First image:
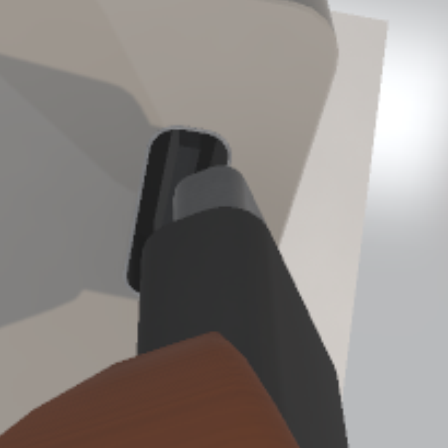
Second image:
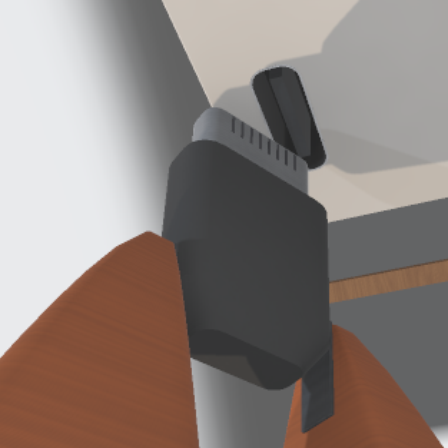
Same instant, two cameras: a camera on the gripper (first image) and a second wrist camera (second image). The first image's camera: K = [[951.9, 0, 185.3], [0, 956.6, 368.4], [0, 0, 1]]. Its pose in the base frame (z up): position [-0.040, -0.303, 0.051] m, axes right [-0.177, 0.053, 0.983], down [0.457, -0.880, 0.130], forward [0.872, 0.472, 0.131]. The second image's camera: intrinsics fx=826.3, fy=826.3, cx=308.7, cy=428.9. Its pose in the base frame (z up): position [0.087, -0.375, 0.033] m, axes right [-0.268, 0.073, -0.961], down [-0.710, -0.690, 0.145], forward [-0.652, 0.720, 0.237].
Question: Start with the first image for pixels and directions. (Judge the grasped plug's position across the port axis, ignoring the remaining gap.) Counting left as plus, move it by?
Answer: 6.5 mm

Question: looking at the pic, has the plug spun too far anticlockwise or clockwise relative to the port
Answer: anticlockwise

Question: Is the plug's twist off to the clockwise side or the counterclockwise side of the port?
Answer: counterclockwise

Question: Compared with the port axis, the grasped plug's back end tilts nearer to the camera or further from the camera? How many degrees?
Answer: 0 degrees

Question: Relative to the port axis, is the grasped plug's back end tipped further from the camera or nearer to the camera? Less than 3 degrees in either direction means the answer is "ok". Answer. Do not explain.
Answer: ok

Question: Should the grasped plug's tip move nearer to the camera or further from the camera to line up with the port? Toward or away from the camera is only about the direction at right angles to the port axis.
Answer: nearer
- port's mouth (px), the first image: (174, 220)
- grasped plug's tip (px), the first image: (240, 249)
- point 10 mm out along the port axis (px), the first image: (173, 285)
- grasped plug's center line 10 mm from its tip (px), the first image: (245, 317)
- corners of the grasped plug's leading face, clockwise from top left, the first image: (165, 183), (234, 156), (306, 308), (245, 327)
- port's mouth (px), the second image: (290, 122)
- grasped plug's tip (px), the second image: (252, 147)
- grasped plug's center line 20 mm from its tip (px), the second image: (248, 240)
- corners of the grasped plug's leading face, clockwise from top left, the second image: (212, 100), (313, 164), (288, 189), (188, 129)
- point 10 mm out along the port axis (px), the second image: (290, 166)
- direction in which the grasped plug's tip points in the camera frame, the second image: [-0.01, -0.86, 0.50]
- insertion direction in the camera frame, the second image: [-0.01, -0.86, 0.50]
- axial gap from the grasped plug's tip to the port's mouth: 3.4 mm
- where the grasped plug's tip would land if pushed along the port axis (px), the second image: (252, 133)
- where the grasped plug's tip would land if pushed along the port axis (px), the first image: (239, 227)
